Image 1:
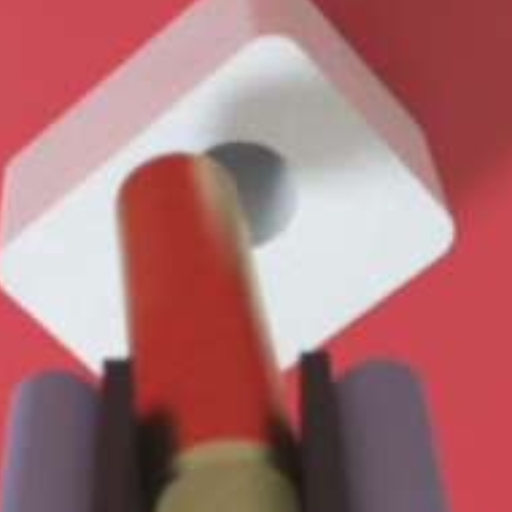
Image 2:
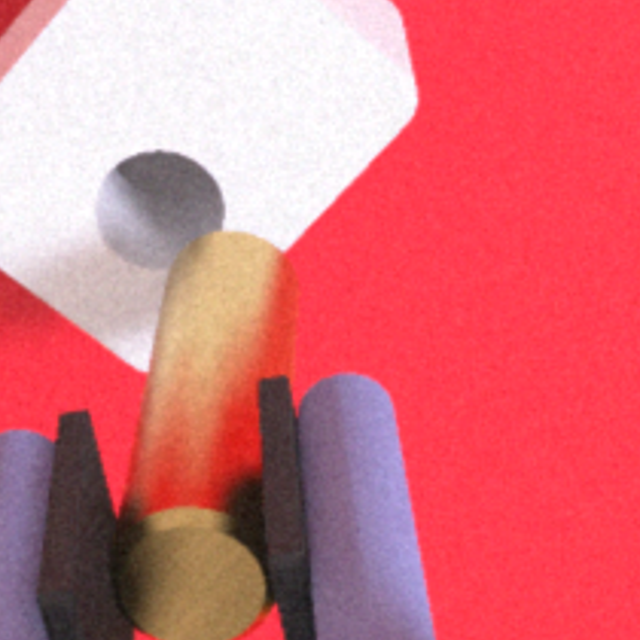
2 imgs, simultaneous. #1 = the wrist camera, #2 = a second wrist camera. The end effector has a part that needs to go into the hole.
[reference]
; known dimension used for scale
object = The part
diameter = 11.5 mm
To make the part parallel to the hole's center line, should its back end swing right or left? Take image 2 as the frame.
right
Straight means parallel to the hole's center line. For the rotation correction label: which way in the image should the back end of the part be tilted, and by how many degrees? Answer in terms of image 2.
Right, 3.0°
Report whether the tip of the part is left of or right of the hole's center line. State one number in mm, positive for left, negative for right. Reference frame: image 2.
-6.8
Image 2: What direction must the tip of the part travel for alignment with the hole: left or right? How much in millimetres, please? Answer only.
left, 6.8 mm
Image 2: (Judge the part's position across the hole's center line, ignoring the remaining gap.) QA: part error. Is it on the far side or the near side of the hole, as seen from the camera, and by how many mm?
Far side, 2.6 mm
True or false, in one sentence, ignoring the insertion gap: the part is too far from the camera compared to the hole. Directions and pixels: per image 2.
True, it is too far from the camera.
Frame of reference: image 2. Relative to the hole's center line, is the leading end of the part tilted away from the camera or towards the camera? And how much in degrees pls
towards, 0.6 deg
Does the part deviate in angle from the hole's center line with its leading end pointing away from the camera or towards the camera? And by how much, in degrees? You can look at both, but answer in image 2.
towards, 0.6 deg
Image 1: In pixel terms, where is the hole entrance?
(238, 197)
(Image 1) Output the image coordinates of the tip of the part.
(176, 205)
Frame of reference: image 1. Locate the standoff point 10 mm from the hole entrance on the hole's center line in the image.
(244, 248)
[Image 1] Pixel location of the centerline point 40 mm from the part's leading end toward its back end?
(220, 473)
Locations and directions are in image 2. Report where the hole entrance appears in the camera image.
(159, 211)
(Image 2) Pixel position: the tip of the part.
(233, 286)
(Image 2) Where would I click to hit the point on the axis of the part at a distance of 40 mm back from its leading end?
(197, 546)
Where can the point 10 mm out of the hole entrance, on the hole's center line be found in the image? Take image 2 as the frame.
(155, 258)
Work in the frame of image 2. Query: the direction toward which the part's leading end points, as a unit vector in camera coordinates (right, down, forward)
[0.08, -0.48, 0.88]
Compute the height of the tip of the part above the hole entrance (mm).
9.1 mm
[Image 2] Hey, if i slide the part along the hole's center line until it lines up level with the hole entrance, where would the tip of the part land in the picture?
(233, 242)
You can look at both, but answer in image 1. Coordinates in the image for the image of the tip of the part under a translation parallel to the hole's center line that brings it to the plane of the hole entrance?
(174, 159)
